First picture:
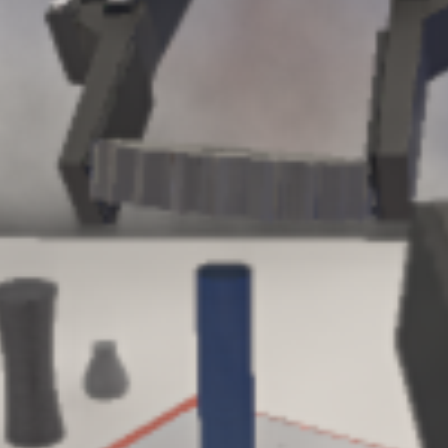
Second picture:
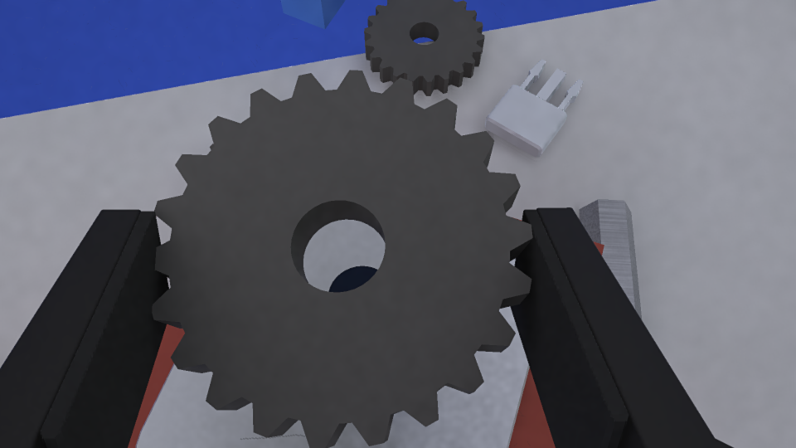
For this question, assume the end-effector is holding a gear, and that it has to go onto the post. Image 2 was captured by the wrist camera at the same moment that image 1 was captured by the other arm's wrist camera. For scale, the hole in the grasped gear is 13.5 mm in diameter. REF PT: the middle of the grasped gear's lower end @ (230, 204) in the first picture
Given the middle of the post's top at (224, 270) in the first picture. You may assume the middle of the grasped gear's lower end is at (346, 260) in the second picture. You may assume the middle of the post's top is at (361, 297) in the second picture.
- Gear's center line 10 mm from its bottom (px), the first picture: (234, 153)
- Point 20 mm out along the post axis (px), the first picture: (223, 173)
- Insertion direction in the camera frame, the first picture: [0.00, 0.96, 0.28]
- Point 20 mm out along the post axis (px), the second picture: (354, 251)
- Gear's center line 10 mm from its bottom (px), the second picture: (338, 246)
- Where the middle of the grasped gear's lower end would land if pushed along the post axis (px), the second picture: (351, 292)
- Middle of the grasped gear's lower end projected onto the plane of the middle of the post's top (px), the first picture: (231, 272)
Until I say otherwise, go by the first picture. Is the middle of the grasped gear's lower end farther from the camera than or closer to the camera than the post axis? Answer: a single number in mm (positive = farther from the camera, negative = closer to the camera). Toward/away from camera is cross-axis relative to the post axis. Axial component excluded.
-1.4
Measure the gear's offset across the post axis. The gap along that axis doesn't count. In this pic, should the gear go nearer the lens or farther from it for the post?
Farther
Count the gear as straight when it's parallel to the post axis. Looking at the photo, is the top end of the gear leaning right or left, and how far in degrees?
Right, 5.0°
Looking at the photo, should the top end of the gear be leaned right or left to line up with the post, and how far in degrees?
Left, 5.0°
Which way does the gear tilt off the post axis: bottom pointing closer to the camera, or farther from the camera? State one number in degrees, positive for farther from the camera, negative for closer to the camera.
-9.8
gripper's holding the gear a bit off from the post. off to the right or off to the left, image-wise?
to the right
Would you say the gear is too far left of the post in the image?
No
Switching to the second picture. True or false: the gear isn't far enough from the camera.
False
